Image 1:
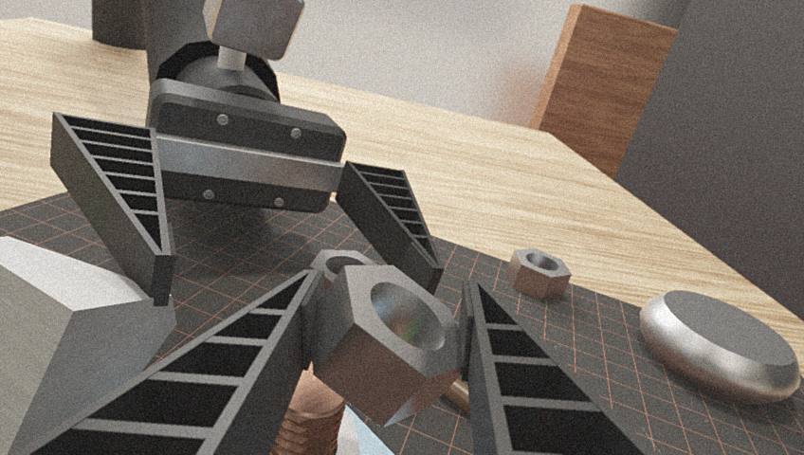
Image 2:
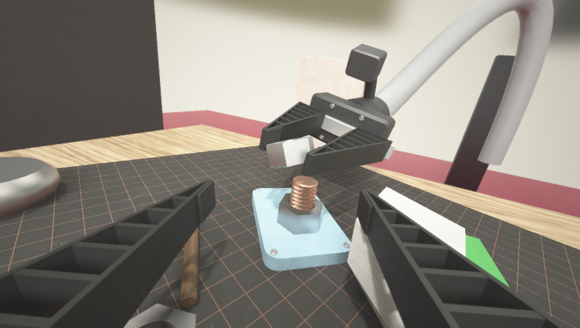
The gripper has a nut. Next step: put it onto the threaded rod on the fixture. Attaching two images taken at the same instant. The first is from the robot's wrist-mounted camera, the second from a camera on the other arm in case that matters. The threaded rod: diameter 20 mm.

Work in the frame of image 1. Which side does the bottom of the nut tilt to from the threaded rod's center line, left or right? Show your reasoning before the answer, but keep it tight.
Bottom at (368, 362)
10 mm back along its center line: (391, 334)
If it were straight, that would be at (377, 328)
The difference has a component of 15.3 px right
At about 4.25 px/mm, that's 15.3 / 4.25 = 3.6 mm
Its back end leans asin(3.6 / 10) = 21° that way, so its bottom points left
Final answer: left
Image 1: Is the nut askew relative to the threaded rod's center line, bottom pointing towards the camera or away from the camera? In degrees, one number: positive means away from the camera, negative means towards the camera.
+1
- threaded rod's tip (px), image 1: (310, 385)
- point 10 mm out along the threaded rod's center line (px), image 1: (317, 354)
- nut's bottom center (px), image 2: (293, 162)
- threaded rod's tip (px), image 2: (305, 180)
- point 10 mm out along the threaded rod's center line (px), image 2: (307, 168)
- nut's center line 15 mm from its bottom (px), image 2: (290, 143)
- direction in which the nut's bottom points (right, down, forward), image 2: [0.18, 0.97, 0.14]
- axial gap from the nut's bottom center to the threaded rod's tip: 11.0 mm
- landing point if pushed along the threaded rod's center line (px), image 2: (291, 175)
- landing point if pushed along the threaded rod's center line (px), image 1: (359, 396)
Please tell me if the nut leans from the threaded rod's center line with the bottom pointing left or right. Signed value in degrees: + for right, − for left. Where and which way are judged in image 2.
+19
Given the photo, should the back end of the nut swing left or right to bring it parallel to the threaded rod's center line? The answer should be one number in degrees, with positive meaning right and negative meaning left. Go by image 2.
+19
